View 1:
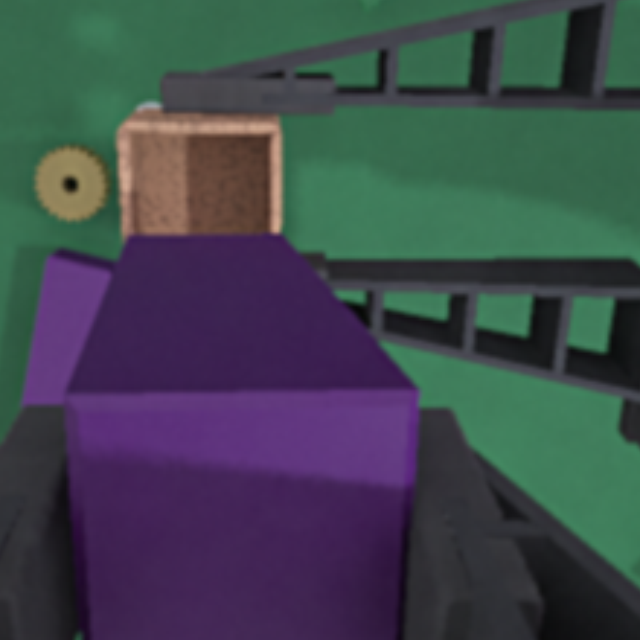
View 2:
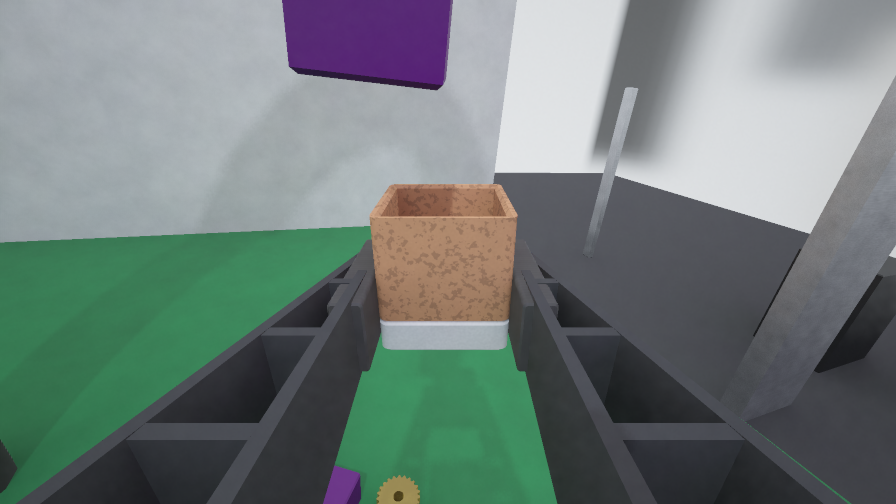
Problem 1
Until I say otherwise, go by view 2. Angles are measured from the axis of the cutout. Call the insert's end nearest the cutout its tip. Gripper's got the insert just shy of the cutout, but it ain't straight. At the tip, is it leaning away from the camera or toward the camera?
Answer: Away

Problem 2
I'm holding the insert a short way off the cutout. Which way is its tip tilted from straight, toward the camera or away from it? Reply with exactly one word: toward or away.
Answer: away

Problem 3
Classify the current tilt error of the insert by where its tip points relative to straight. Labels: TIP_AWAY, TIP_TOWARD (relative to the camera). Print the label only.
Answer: TIP_AWAY

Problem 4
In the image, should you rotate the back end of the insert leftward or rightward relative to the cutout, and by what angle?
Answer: Leftward, 6°

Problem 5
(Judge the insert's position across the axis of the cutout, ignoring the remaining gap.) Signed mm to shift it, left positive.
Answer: -15.2 mm

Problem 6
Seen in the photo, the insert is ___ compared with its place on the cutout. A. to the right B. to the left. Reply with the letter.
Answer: B
